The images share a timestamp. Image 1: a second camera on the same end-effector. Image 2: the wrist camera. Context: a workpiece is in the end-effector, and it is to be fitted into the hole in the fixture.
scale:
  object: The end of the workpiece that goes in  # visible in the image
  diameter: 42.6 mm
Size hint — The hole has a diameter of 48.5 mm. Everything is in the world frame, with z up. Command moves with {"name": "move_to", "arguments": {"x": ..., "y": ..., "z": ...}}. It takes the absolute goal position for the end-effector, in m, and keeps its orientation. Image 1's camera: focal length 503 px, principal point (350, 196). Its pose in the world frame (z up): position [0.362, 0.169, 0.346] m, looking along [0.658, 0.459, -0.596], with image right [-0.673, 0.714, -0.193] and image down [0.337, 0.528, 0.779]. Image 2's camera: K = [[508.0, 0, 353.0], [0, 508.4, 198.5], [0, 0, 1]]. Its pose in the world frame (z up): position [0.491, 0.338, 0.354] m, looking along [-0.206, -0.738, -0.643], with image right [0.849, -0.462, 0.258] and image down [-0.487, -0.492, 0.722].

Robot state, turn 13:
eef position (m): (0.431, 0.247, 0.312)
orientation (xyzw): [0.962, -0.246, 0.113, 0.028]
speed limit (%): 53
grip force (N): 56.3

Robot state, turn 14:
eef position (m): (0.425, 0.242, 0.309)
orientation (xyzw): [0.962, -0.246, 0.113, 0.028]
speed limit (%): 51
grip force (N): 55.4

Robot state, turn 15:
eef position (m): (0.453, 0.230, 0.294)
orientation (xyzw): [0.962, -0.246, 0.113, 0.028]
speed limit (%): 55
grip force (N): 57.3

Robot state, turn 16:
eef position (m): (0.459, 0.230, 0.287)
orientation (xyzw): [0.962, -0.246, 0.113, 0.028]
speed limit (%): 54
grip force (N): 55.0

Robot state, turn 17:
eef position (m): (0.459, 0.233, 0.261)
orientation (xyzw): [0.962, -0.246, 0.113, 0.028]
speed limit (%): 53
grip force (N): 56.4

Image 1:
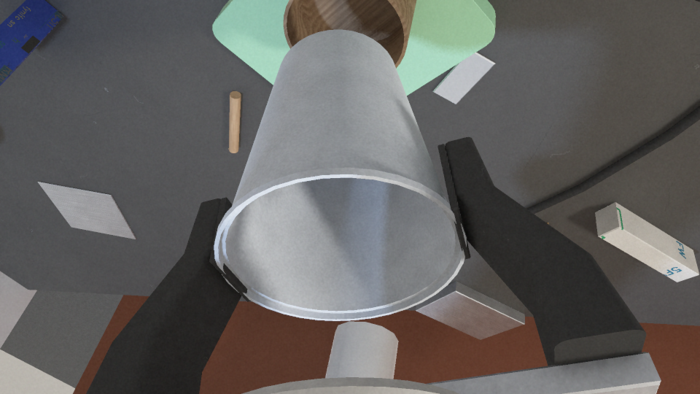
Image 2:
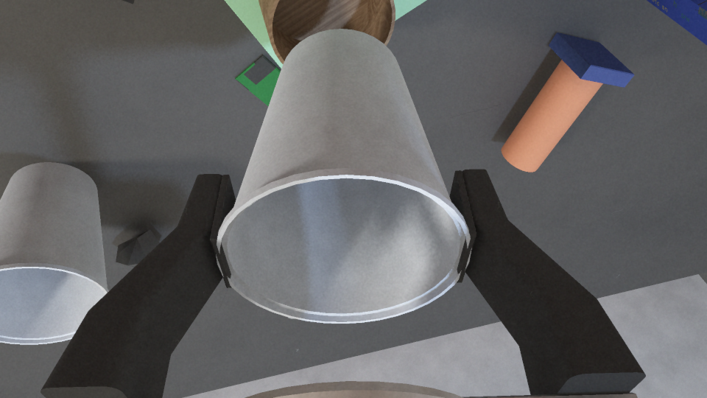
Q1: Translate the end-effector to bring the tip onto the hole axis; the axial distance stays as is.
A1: {"name": "move_to", "arguments": {"x": 0.465, "y": 0.233, "z": 0.261}}

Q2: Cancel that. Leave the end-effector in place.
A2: {"name": "move_to", "arguments": {"x": 0.459, "y": 0.233, "z": 0.261}}
